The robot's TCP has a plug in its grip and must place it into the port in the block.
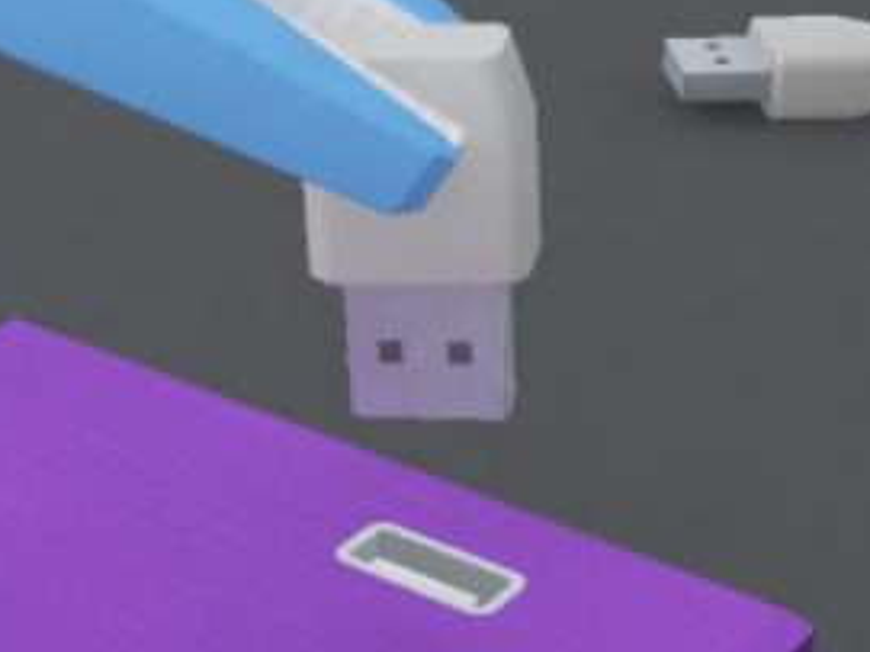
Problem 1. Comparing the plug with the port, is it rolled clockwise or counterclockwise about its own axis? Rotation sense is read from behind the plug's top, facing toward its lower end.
Counterclockwise

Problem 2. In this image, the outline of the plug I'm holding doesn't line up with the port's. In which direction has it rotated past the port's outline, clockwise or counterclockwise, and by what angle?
Counterclockwise, 24°.

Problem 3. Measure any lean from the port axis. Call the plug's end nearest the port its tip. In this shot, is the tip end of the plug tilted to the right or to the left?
It's tilted to the right.

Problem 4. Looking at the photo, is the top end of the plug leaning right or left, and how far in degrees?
Left, 6°

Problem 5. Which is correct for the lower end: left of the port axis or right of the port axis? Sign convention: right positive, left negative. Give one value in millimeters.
-1

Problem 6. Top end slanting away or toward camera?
away

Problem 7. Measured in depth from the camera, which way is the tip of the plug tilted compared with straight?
Toward the camera

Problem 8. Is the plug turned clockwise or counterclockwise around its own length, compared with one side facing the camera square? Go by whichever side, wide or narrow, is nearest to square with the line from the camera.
Clockwise

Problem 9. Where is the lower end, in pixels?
[433, 406]

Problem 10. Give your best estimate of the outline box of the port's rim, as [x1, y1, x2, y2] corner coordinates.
[345, 528, 516, 609]

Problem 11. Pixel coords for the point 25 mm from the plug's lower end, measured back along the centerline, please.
[417, 100]

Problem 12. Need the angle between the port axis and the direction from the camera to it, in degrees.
58 degrees

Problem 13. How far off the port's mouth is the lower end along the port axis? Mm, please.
14 mm

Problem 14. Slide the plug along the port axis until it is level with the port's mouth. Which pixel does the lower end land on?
[423, 565]

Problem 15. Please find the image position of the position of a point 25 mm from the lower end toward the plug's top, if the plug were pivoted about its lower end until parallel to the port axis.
[454, 107]
